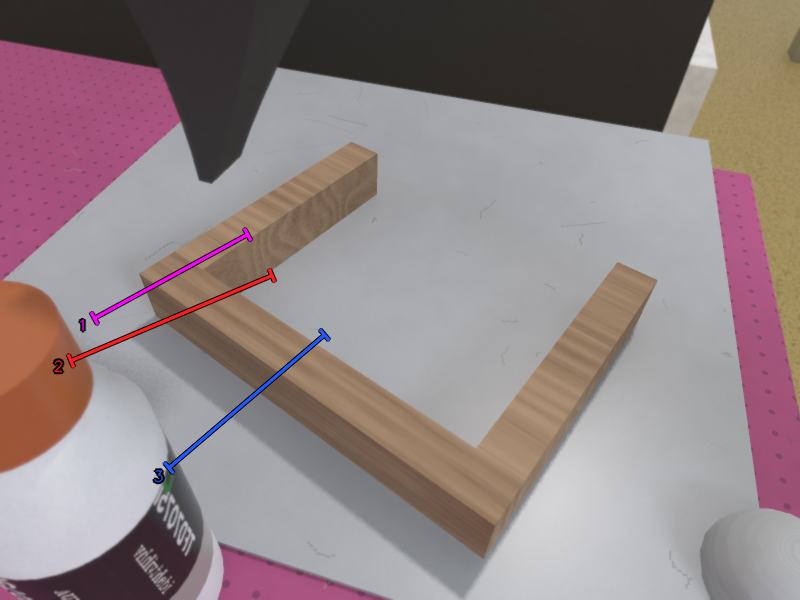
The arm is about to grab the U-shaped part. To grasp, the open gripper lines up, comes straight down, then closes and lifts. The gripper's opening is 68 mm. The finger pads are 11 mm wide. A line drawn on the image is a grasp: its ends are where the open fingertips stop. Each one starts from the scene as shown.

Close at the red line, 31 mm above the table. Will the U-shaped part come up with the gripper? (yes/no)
no

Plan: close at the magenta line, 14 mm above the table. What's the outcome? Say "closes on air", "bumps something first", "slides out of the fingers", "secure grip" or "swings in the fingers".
bumps something first

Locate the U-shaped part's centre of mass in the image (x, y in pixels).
[372, 324]
